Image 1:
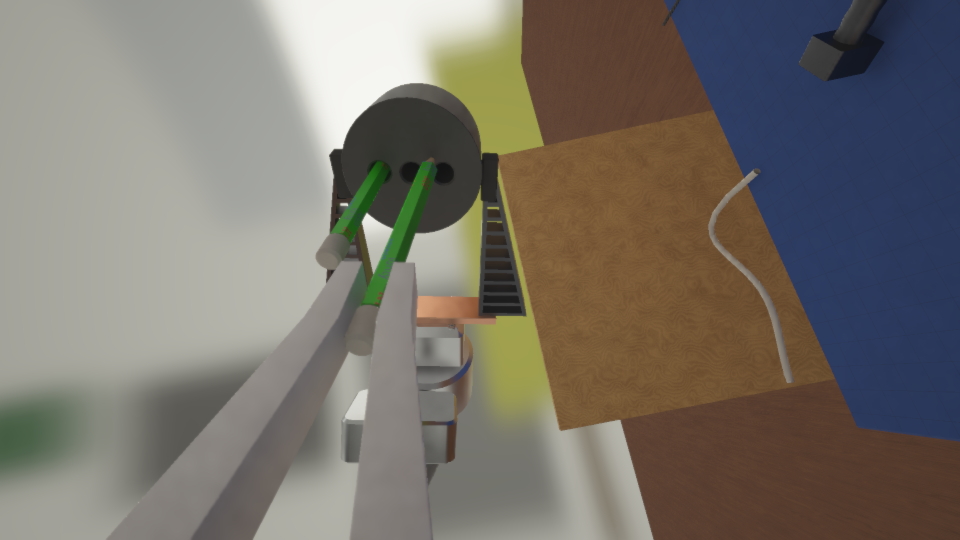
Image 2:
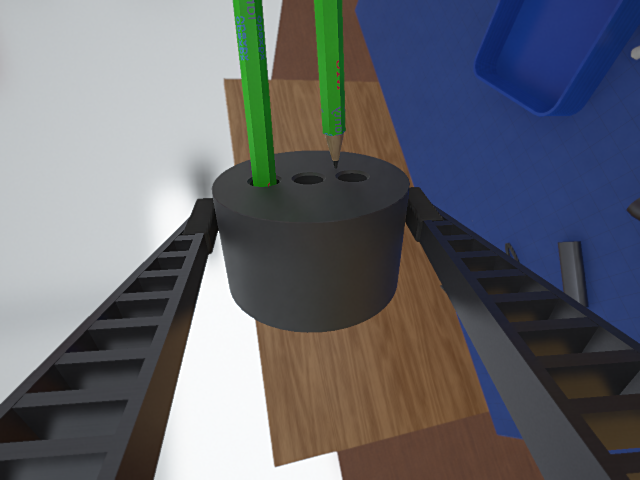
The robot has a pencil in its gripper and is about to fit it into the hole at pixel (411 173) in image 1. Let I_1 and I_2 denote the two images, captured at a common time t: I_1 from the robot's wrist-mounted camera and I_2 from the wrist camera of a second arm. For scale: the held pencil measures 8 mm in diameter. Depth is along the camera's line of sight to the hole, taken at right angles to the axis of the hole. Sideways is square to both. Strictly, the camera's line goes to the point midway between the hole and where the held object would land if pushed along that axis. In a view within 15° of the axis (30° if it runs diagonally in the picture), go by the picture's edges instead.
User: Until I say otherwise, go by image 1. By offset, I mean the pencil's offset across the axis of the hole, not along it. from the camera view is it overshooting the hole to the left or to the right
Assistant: to the right
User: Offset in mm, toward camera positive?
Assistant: 11.3 mm
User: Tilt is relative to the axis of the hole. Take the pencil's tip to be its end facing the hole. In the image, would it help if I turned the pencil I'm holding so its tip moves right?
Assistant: No
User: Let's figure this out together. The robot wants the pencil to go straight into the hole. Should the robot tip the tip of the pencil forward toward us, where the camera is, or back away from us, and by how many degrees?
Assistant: Back away from us, 6 degrees.
